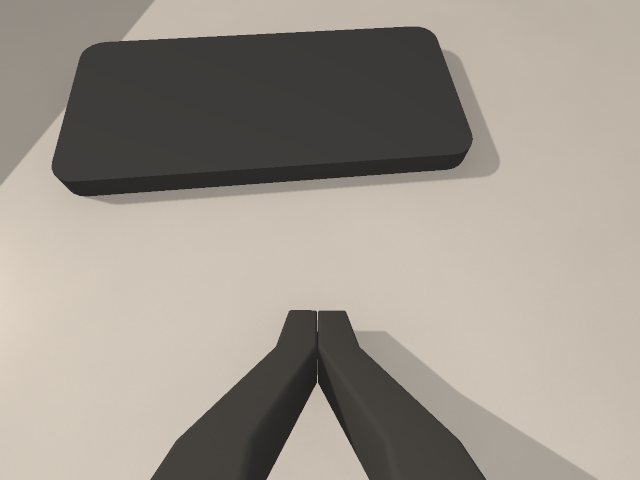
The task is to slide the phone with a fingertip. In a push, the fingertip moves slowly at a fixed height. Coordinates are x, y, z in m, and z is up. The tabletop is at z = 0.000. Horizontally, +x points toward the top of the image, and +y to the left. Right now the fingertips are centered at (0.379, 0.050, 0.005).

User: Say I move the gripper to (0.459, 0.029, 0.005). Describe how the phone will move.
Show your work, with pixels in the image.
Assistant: The push goes from (317, 328) to (371, 119).
In the image, it goes mostly up.
The center of mass is at (267, 102).
The push's line passes right of the center of mass.
Pushing up, right of the center of mass, turns it counterclockwise.
Answer: It slides, and turns counterclockwise by about 20° (seen from above).
